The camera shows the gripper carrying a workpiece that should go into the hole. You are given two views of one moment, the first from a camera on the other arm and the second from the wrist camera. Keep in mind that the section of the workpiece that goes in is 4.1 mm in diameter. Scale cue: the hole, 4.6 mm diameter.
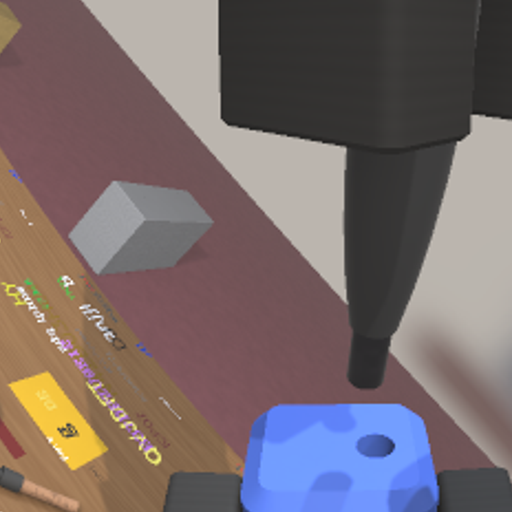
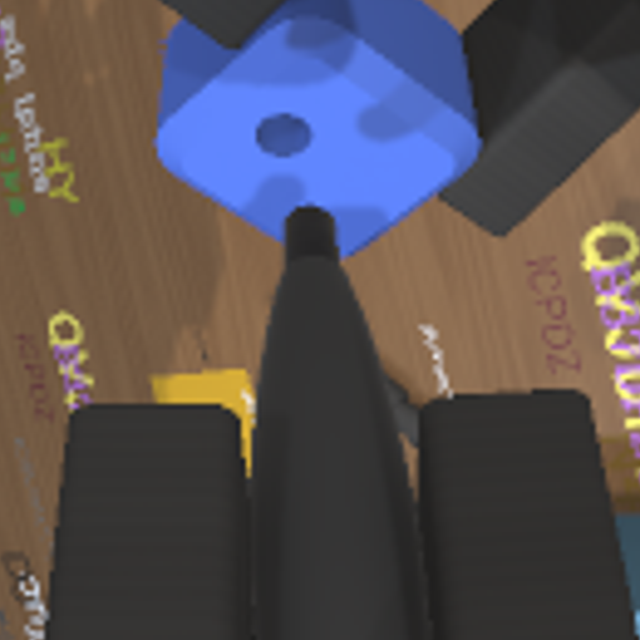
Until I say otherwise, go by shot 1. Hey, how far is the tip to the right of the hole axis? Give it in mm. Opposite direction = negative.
-1.3
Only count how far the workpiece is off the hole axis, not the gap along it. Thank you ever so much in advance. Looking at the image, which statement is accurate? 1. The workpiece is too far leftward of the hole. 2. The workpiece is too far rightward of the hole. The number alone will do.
1
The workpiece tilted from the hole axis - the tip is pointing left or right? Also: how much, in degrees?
Left, 6°
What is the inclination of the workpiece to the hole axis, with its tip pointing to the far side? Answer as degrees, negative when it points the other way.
8
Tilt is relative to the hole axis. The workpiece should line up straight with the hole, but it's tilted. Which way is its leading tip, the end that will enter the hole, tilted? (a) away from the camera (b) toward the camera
a
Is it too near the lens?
Yes
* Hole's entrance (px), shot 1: [375, 445]
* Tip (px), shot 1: [365, 378]
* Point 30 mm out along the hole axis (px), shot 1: [380, 199]
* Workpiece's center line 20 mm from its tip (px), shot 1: [391, 209]
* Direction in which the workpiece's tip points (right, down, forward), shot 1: [-0.13, 0.86, 0.50]
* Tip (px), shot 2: [309, 226]
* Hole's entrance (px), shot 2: [283, 135]
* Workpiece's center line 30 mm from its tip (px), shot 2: [332, 515]
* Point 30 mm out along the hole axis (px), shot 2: [286, 433]
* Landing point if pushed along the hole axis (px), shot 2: [306, 135]
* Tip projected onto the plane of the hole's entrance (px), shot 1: [364, 453]
